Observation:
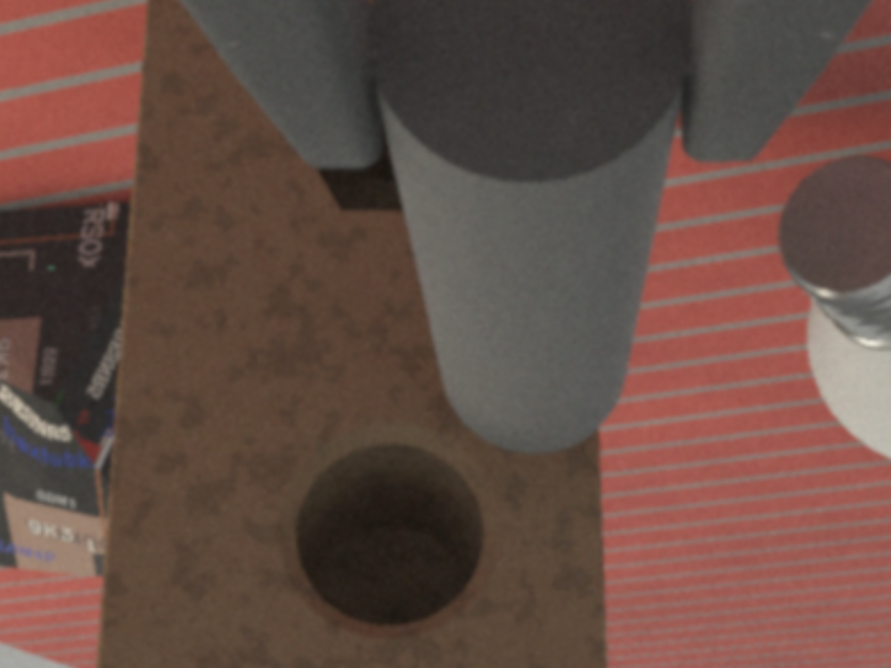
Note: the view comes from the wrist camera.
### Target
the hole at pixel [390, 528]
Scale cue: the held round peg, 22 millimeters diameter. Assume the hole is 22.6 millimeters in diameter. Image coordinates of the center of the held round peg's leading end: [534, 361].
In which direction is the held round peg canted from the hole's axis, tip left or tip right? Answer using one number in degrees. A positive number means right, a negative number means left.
3

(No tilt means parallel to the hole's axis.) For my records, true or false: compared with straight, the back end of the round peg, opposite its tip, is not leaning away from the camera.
True

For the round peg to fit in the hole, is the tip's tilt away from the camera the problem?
Yes

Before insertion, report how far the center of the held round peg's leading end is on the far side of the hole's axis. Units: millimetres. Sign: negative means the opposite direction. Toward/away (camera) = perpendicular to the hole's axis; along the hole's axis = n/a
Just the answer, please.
18.6

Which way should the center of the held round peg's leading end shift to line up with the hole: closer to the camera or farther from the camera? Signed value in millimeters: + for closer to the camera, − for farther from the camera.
18.6
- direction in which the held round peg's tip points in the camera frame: [0.02, 0.28, 0.96]
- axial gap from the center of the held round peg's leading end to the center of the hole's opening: 12.4 mm

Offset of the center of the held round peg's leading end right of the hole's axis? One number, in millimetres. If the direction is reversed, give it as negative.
14.6

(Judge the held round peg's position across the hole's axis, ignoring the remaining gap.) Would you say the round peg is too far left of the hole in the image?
No
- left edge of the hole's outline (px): [296, 517]
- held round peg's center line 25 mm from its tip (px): [533, 307]
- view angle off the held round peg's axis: 13 degrees
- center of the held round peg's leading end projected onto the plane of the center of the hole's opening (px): [526, 396]
